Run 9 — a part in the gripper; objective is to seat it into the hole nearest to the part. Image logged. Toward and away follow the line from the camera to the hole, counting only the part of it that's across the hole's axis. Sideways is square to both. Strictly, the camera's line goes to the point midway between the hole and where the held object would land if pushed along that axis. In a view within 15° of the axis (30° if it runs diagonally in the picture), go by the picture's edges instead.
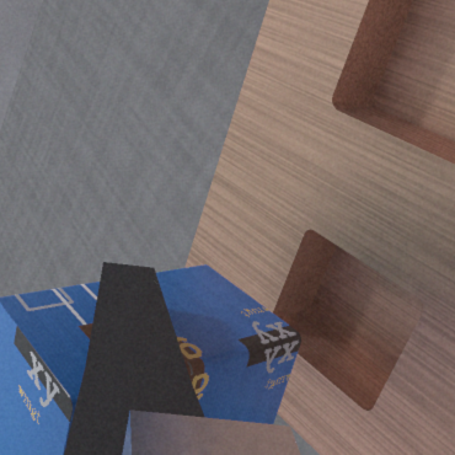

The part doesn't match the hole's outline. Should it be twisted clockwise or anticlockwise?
clockwise
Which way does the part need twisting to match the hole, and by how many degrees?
Clockwise, 5°
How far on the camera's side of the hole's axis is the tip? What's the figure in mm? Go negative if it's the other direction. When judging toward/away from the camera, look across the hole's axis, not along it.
-10.6
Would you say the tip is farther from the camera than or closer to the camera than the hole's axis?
Farther
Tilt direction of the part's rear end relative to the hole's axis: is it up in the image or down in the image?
Up
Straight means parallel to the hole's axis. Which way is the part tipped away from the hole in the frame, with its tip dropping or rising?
dropping
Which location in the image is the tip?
[231, 353]
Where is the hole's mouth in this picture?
[337, 317]
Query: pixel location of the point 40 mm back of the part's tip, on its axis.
[44, 407]
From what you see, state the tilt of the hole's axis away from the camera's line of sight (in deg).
37°
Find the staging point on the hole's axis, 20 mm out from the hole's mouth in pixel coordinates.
[272, 342]
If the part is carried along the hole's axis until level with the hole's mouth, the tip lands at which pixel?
[296, 328]
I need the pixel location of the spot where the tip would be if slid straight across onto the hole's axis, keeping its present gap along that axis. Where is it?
[272, 342]
